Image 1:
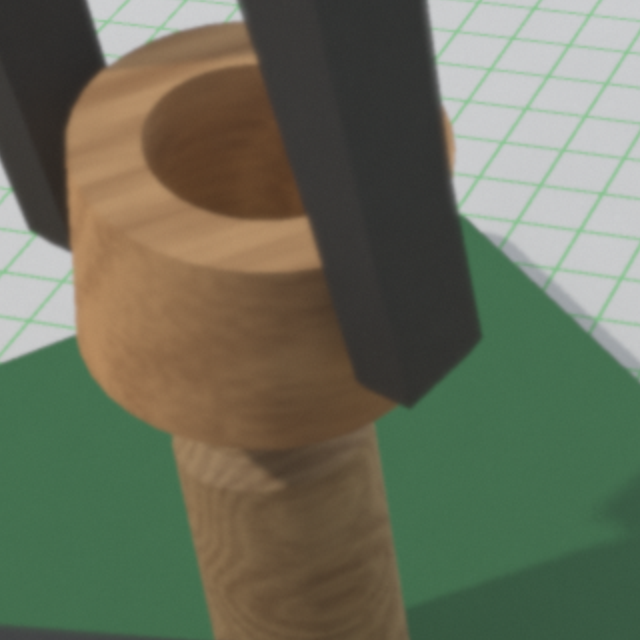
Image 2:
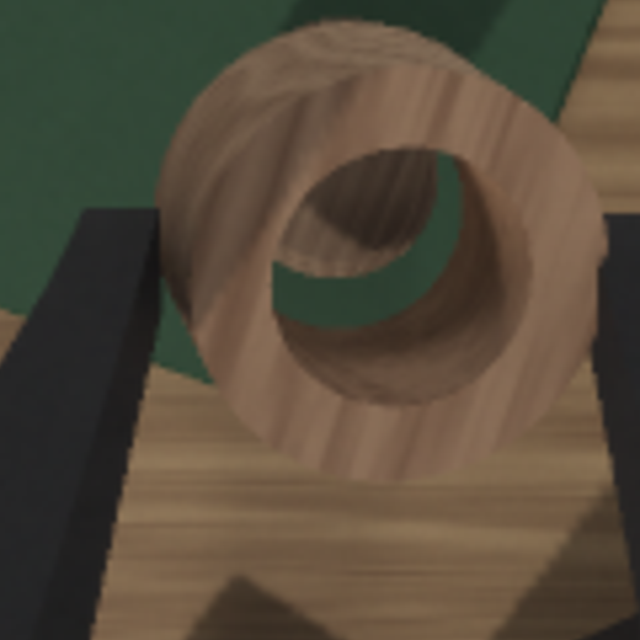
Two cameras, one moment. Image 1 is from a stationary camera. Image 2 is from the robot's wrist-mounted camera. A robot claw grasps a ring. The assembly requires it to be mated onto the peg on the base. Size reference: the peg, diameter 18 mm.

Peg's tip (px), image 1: (269, 409)
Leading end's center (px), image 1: (260, 319)
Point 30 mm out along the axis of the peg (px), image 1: (215, 126)
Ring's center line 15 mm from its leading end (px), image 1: (262, 190)
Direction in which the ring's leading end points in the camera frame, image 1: [-0.12, 0.72, 0.68]
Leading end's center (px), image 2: (345, 212)
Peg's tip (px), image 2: (334, 183)
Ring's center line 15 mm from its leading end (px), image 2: (386, 259)
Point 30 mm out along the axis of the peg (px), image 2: (326, 276)
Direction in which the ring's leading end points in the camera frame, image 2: [-0.23, -0.23, 0.95]
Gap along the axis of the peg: 11 mm
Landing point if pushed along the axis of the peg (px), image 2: (347, 183)
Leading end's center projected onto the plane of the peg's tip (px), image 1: (278, 413)
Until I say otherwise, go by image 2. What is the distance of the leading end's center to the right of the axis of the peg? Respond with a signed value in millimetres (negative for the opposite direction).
1
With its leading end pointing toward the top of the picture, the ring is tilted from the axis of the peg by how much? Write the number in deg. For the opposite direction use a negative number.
0
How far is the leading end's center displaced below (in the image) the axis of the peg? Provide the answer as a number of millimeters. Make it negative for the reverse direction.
0
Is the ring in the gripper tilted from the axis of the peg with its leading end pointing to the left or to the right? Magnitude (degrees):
13° left
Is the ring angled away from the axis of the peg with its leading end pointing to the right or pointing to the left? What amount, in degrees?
13° left
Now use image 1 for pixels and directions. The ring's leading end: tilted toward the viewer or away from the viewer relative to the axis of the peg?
Away
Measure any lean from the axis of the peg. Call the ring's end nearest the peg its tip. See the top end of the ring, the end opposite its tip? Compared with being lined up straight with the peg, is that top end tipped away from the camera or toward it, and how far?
Toward the camera, 10 degrees.
